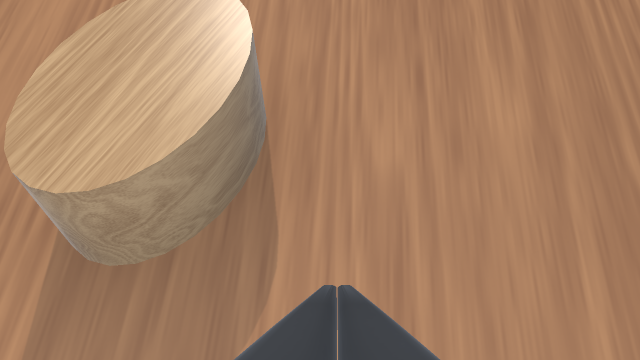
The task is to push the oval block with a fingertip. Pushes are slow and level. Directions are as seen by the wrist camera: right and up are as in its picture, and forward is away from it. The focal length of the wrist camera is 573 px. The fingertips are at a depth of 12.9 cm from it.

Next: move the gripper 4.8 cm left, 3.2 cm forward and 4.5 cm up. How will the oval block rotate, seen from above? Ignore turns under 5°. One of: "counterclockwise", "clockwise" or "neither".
neither

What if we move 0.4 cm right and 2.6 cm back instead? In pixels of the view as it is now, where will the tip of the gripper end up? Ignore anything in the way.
(366, 327)

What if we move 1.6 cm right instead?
(407, 297)
